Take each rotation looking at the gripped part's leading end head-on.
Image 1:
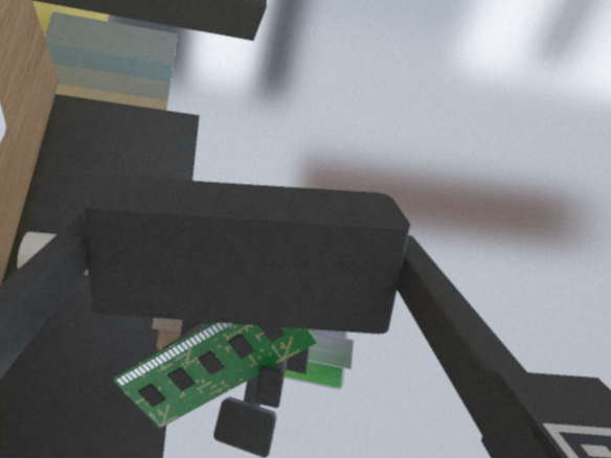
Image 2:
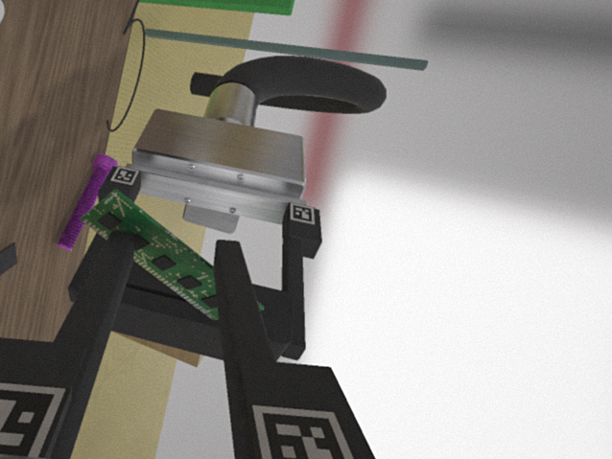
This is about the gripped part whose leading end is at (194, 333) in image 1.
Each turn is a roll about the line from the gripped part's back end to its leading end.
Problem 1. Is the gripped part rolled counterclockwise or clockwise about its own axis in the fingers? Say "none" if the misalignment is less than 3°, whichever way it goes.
counterclockwise
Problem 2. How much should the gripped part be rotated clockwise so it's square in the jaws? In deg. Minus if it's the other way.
21
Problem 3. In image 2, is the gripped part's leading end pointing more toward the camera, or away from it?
away
